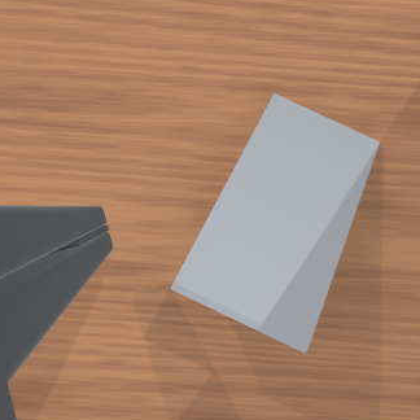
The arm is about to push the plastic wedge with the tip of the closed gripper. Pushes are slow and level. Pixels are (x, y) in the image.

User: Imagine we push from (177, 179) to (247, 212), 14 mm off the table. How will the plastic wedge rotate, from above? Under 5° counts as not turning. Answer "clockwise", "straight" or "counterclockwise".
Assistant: straight
